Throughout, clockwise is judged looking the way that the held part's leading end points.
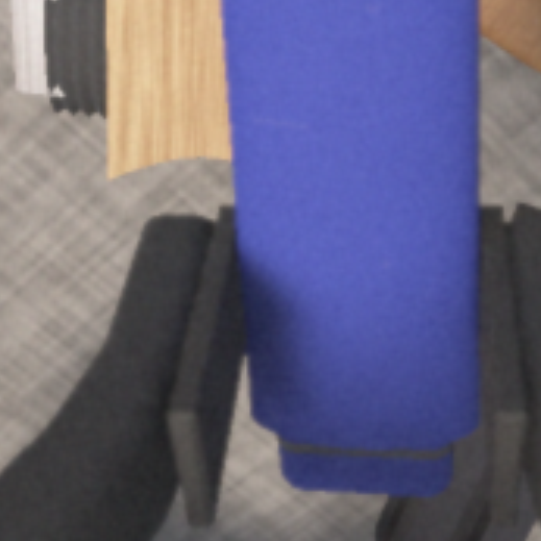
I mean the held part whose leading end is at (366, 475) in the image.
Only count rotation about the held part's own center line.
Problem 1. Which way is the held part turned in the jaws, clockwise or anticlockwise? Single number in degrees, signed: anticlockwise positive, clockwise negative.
-3.5
